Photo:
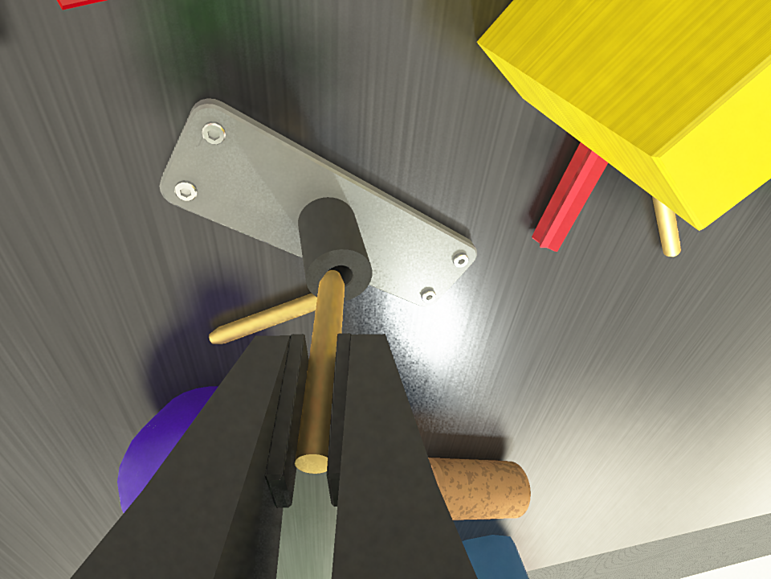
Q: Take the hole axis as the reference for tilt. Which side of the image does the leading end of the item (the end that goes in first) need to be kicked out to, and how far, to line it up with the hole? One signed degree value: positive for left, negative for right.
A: 11°
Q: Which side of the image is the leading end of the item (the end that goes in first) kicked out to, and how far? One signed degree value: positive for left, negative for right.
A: -11°
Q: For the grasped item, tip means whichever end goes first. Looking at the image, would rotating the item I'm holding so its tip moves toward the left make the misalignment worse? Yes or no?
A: No
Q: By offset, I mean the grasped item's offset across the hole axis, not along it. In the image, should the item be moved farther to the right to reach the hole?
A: Yes
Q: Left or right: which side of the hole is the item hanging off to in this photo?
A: left
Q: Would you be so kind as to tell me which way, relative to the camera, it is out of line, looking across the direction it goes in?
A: Toward the camera
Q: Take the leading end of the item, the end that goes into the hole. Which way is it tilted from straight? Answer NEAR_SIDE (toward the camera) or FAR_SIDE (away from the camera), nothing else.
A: FAR_SIDE
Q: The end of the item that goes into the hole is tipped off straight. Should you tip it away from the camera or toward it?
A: toward
